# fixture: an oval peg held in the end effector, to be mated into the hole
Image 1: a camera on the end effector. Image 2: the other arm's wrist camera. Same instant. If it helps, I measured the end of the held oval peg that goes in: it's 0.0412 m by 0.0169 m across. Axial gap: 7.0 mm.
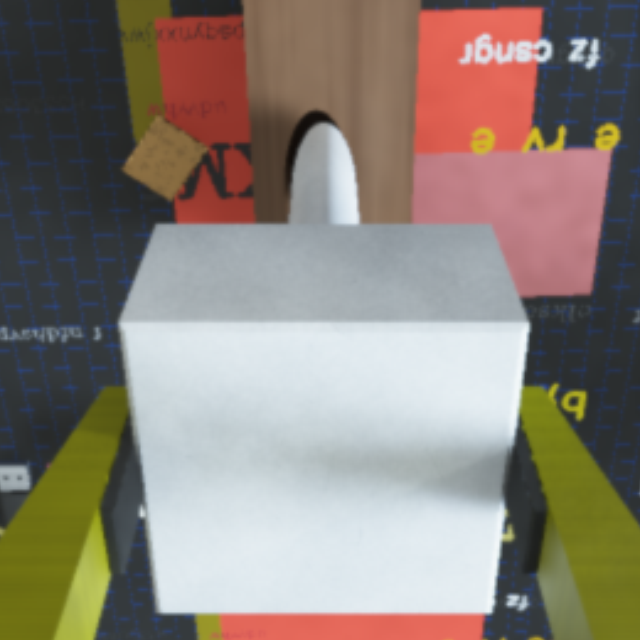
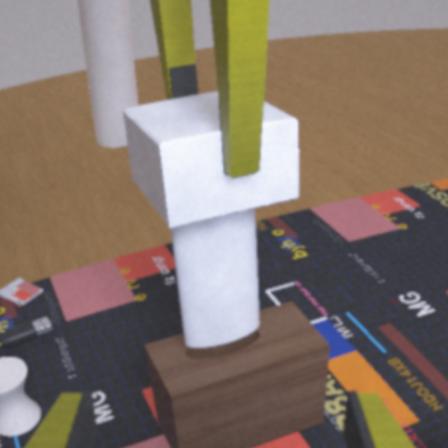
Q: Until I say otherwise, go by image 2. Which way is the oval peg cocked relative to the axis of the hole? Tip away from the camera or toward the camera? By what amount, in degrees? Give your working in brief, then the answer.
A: If it were straight, the oval peg would be seen about 51° from end-on
It's seen about 53° from end-on
Its rear end leans 53 - 51 = 2° away from the camera, so its tip points toward the camera
=> toward, 2°

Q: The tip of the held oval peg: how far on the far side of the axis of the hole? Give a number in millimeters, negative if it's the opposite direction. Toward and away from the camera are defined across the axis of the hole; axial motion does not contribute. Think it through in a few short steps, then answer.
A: Image 2: tip at (222, 334), hole at (223, 343)
Image 1: tip at (323, 197), hole at (317, 186)
Let g be the gap along the axis, d the offset away from image 2's camera, and s the offset to the right in image 2
s ≈ 0.2 mm
In image 2 it looks 4.4 mm out along the axis: 0.77 g + 0.64 d = 4.4
In image 1 it looks 1.5 mm across the axis (right is positive): -0.92 d + 0.4 s = 1.5
Solving: g = 7.0 mm, d = -1.5 mm
=> -1.5

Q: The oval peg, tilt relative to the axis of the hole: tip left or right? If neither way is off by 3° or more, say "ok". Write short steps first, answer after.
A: Tip at (222, 334)
50 mm back along its center line: (216, 251)
If it were straight, that would be at (217, 252)
The difference has a component of 1.5 px left
At about 2.11 px/mm, that's 1.5 / 2.11 = 0.7 mm
Its rear end leans asin(0.7 / 50) = 1° that way, so its tip points right
=> ok

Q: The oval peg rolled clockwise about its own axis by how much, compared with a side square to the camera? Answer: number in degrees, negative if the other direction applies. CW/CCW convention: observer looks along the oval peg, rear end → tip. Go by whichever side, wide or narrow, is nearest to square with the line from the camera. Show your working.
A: Across its tip, its midline runs from (189, 345) to (255, 325)
Square to the camera, that would run from (186, 337) to (258, 332)
So it's rolled about 19° counterclockwise
=> -19

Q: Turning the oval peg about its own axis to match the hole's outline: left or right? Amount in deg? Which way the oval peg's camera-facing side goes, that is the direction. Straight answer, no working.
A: right, 1°

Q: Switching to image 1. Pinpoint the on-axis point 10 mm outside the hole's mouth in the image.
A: (318, 200)

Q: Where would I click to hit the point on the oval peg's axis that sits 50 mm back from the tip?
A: (323, 284)

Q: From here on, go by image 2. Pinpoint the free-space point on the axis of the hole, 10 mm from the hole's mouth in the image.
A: (222, 328)

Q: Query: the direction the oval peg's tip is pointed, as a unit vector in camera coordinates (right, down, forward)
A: [0.07, 0.76, 0.65]

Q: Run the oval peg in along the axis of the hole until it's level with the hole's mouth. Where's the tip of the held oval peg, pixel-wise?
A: (223, 345)

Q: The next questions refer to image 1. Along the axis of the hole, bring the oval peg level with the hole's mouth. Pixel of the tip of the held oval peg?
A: (322, 188)

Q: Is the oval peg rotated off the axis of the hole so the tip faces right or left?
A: right

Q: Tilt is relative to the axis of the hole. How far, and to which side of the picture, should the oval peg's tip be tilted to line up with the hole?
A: 2° to the left
